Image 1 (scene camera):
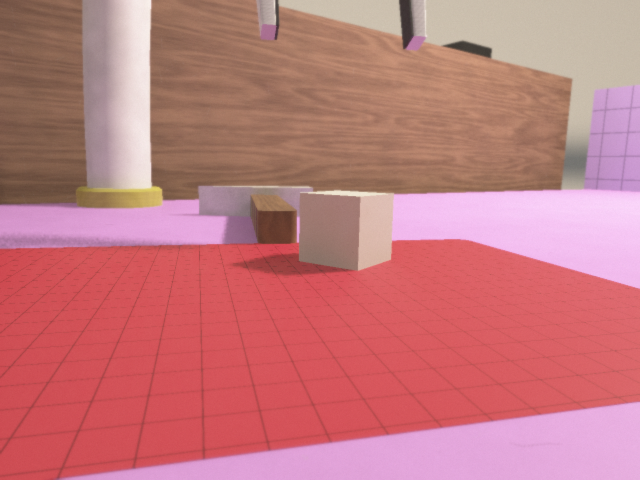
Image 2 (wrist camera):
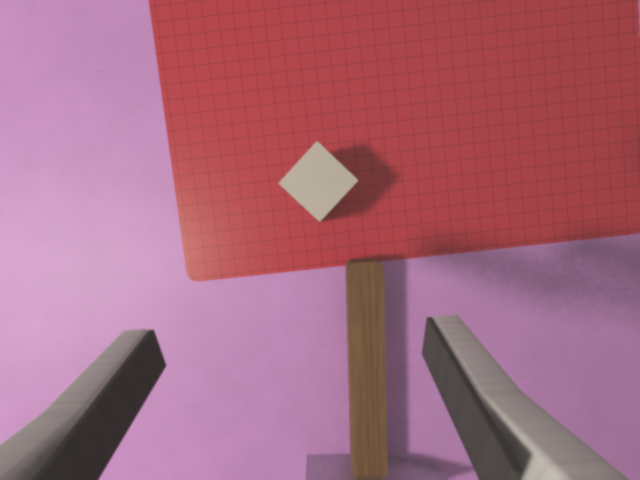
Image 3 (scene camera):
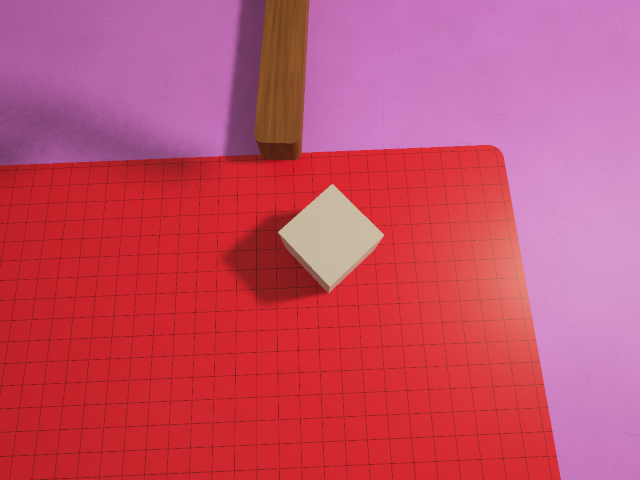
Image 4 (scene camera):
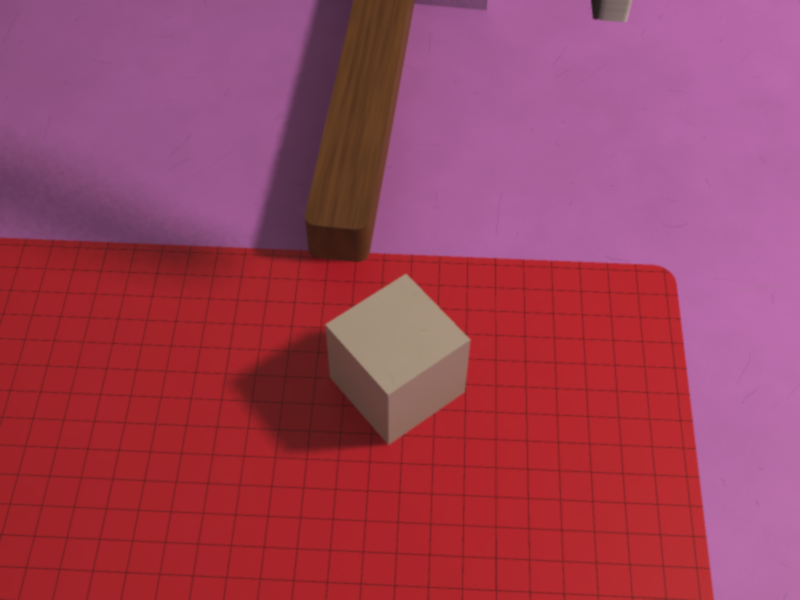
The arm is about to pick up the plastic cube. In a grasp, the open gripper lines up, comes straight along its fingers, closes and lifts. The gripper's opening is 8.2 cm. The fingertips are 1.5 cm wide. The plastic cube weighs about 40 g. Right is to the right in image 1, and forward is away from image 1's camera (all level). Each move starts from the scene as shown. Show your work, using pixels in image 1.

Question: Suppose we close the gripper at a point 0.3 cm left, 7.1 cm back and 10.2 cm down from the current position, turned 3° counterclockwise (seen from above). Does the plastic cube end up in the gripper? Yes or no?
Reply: Open fingertips: (258, 213) and (414, 213)
Their height above the table: 2.6 cm
Way in: clear.
The fingers overlap it by 1.3 cm from their tips.
Width at the pads: 4.9 cm
Once gripped, the pads press on it head-on.
Weight: about 40 g
Center of mass: (346, 227)
The pads can hold that.
Answer: Yes

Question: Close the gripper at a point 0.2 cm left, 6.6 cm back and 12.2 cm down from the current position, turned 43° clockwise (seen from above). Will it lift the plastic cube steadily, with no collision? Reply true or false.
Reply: Open fingertips: (276, 242) and (414, 260)
Their height above the table: 0.6 cm
Way in: clear.
The fingers overlap it by 3.4 cm from their tips.
Width at the pads: 3.5 cm
Once gripped, the pads press on it head-on.
Weight: about 40 g
Center of mass: (346, 227)
The pads can hold that.
Answer: true

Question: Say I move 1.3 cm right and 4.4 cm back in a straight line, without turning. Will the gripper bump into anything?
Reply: Path of the gripper's tip: (344, 37) to (373, 15)
Height above the table: 12.7 cm to 12.7 cm
Nothing is in the way.
Answer: No.

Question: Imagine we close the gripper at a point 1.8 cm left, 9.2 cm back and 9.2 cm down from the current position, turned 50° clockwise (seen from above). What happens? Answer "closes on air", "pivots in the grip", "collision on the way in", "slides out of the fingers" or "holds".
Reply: Open fingertips: (248, 192) and (387, 202)
Their height above the table: 3.5 cm
Way in: clear.
Between the pads: nothing. They close 0.7 cm to the side of it.
Answer: closes on air

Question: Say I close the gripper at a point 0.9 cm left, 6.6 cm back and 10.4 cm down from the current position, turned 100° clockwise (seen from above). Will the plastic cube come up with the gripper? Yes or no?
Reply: Open fingertips: (325, 209) and (330, 227)
Their height above the table: 2.3 cm
Way in: clear.
The fingers overlap it by 1.6 cm from their tips.
Width at the pads: 4.6 cm
Once gripped, the pads press on it about 15° from head-on.
Weight: about 40 g
Center of mass: (346, 227)
The pads can hold that.
Answer: Yes

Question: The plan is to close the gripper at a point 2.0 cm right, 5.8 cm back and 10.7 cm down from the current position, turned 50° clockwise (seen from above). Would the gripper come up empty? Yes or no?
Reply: Open fingertips: (320, 214) and (454, 228)
Their height above the table: 2.1 cm
Way in: clear.
The fingers overlap it by 1.5 cm from their tips.
Width at the pads: 3.5 cm
Once gripped, the pads press on it head-on.
Weight: about 40 g
Center of mass: (346, 227)
The pads can hold that.
Answer: No

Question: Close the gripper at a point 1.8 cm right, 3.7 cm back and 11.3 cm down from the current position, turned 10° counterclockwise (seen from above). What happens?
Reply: Open fingertips: (305, 228) and (433, 224)
Their height above the table: 1.5 cm
Way in: clear.
The fingers overlap it by 2.1 cm from their tips.
They meet a corner or a slope.
That's too steep for friction to hold.
Answer: It slips out as the fingers close.

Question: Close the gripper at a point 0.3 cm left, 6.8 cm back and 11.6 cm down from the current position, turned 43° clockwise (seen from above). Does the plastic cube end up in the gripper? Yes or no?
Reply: Open fingertips: (276, 232) and (415, 249)
Their height above the table: 1.1 cm
Way in: clear.
The fingers overlap it by 2.8 cm from their tips.
Width at the pads: 3.5 cm
Once gripped, the pads press on it head-on.
Weight: about 40 g
Center of mass: (346, 227)
The pads can hold that.
Answer: Yes
